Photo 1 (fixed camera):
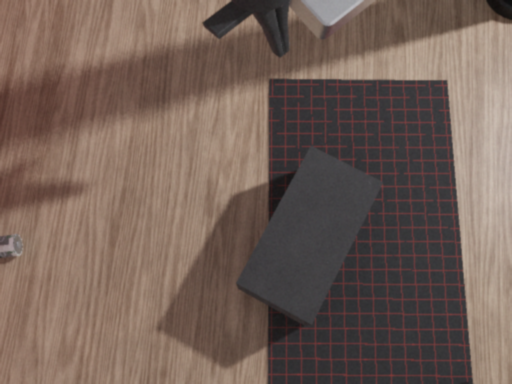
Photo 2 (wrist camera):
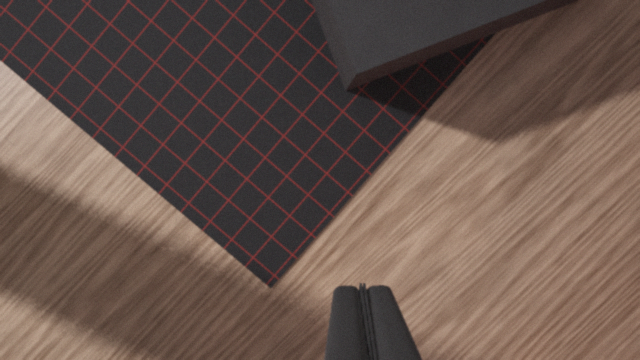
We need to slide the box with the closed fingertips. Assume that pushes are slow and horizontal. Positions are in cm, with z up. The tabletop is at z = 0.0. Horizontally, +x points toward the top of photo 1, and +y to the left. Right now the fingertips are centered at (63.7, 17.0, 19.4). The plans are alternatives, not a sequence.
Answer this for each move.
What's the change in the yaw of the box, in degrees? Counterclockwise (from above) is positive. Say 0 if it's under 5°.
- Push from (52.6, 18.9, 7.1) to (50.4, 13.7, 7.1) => -17
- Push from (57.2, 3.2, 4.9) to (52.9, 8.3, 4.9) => 0
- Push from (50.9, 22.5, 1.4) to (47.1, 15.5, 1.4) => 7
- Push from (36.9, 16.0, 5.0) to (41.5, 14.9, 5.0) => 0
